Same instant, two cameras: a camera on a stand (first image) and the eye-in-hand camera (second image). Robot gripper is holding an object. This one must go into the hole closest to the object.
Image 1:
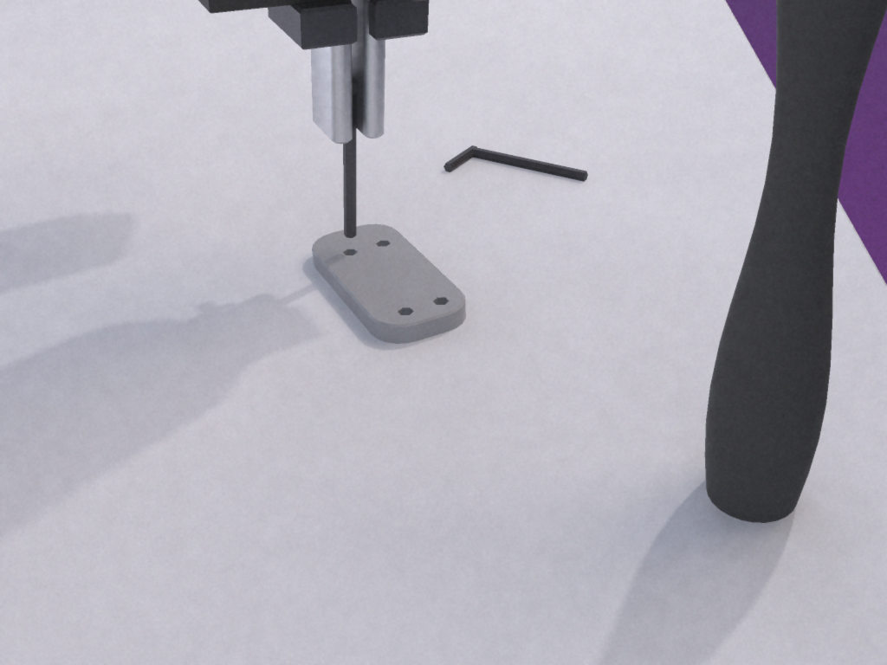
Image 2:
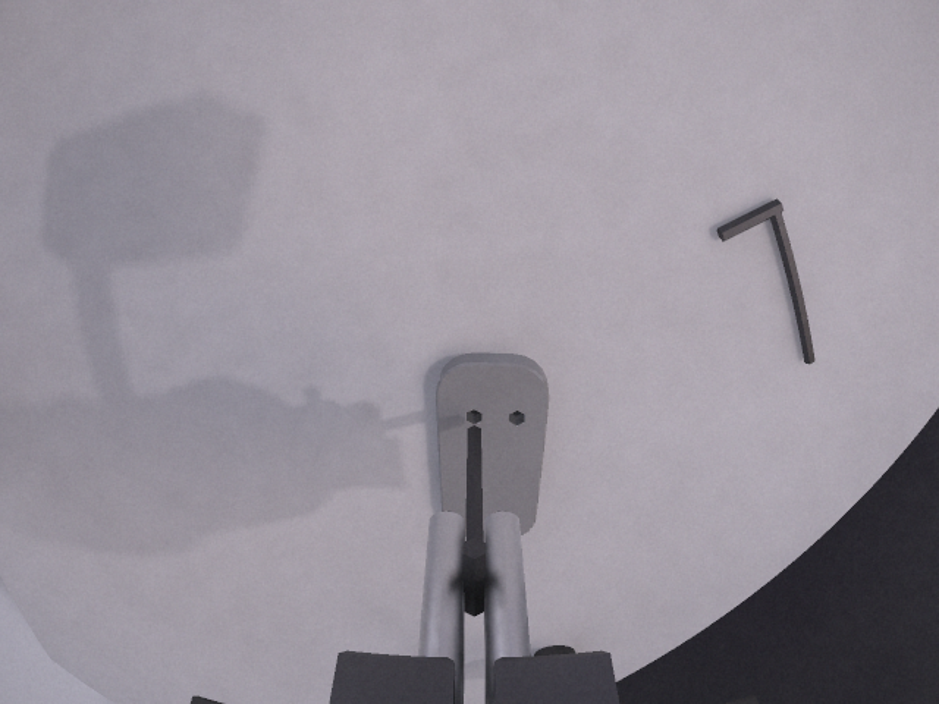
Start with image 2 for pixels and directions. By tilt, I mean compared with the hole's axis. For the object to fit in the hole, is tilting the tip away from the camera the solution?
Yes

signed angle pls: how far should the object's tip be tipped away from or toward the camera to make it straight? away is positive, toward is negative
+3.9°

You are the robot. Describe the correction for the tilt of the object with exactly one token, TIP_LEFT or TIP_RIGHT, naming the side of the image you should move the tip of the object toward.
TIP_RIGHT

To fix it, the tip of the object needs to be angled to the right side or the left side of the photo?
It needs to be angled to the right side.

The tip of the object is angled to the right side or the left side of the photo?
It is angled to the left side.
